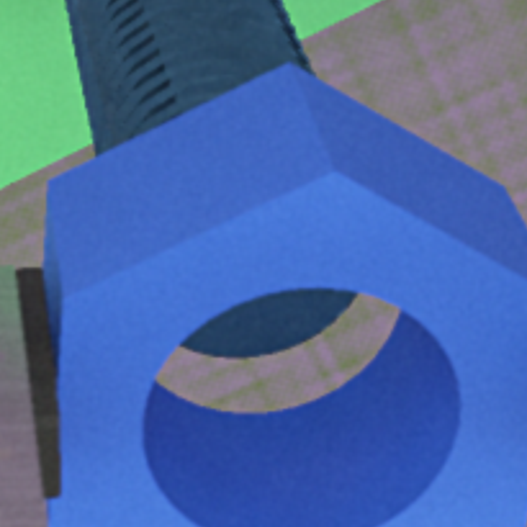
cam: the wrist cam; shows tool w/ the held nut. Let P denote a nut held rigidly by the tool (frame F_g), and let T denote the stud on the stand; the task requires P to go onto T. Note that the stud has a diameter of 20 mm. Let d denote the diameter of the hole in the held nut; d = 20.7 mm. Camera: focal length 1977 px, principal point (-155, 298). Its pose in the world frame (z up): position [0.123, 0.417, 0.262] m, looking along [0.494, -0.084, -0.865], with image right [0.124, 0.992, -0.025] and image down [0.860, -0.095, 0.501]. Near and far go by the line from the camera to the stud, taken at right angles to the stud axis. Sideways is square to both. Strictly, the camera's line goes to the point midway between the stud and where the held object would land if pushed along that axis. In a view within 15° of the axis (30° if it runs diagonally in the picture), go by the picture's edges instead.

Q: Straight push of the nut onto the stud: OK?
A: Yes. It's lined up and straight, so guide it straight on.
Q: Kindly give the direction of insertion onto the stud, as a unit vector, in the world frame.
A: [0.00, 0.00, -1.00]
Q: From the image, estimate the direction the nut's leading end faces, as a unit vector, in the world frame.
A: [0.00, 0.00, -1.00]
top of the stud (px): (248, 254)
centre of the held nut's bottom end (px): (260, 294)
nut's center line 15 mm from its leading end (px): (295, 407)
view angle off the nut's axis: 31°
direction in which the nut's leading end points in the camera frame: [0.03, -0.50, 0.86]
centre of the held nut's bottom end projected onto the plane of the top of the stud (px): (248, 254)
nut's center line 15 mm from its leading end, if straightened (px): (296, 407)
